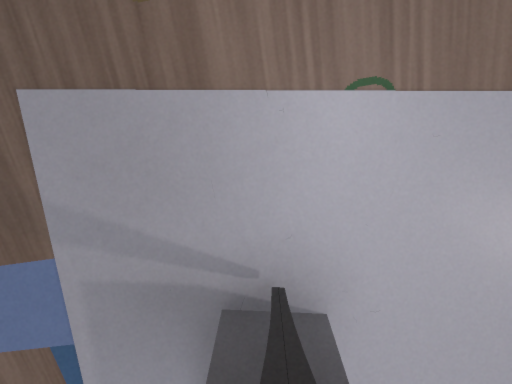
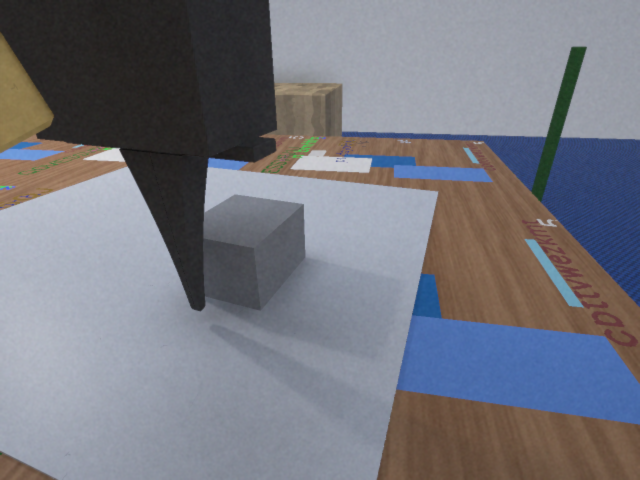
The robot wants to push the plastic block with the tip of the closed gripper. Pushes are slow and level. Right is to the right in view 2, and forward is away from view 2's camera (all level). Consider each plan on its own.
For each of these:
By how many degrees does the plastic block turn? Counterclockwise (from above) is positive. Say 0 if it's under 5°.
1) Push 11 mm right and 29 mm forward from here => 0
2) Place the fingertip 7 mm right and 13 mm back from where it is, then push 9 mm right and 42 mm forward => 0
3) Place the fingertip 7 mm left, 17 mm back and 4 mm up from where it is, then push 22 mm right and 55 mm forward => 0
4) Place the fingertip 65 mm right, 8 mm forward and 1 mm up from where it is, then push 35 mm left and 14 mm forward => -11
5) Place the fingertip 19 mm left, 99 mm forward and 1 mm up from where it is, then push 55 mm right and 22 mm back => -36
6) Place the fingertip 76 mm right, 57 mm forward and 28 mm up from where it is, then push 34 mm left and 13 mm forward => 17
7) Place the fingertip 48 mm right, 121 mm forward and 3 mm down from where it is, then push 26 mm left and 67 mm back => 0
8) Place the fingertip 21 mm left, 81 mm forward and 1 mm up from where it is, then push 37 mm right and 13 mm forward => -16
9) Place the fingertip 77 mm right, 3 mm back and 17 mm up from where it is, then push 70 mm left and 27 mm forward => -33
